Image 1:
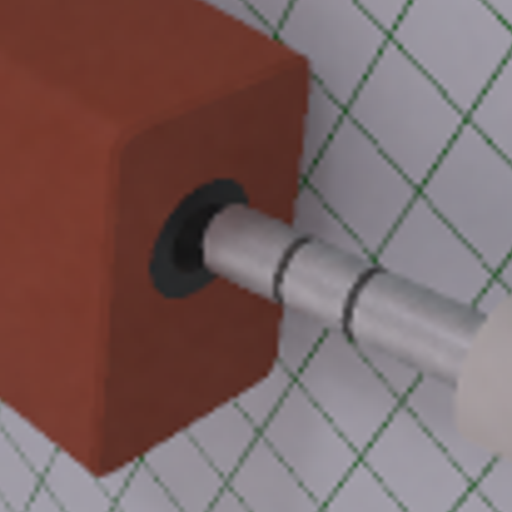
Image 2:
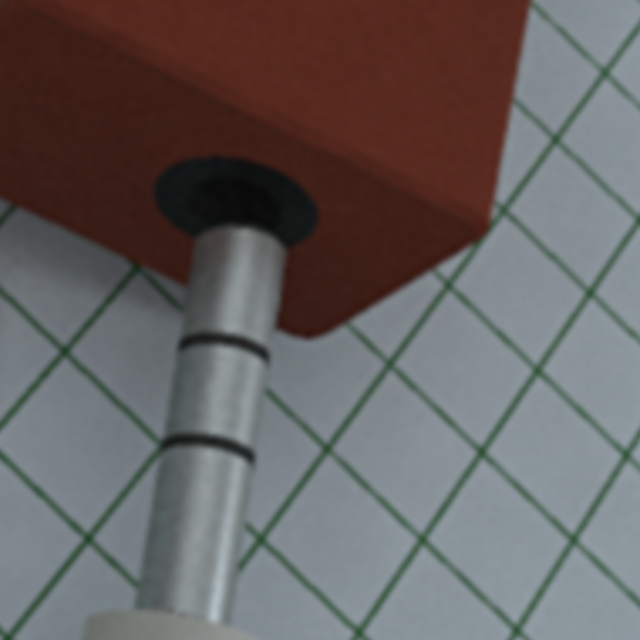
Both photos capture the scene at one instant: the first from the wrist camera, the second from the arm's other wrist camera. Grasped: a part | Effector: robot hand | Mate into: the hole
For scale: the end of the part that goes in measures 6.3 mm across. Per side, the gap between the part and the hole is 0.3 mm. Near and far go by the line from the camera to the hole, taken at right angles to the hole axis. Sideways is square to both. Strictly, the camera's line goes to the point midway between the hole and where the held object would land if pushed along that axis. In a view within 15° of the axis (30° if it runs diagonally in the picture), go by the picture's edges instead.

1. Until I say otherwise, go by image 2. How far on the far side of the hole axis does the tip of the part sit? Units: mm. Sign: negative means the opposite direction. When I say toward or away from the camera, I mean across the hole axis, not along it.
0.9

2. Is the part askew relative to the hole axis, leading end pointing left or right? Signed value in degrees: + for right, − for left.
-4

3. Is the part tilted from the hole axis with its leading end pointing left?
Yes

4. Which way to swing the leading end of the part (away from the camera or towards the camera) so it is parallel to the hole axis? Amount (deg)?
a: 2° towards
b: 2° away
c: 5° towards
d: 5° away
d

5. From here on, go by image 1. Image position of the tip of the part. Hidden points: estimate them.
[220, 234]

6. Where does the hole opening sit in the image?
[200, 238]

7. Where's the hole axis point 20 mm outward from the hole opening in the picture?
[366, 348]

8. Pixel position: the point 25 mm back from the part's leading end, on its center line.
[448, 341]

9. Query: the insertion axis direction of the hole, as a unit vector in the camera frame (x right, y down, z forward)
[-0.78, -0.37, 0.51]

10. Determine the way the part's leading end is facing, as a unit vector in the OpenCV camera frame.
[-0.82, -0.26, 0.52]

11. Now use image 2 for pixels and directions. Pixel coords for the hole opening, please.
[234, 205]

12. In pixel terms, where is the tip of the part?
[242, 237]

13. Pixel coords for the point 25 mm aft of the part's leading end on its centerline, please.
[189, 568]

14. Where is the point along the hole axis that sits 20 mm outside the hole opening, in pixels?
[172, 449]

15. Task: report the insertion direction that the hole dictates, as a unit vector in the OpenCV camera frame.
[0.30, -0.85, 0.42]

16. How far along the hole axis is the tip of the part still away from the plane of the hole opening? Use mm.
1.9 mm

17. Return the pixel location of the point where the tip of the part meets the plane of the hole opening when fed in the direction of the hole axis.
[247, 215]

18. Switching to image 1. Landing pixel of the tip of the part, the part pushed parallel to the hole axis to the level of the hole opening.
[205, 224]
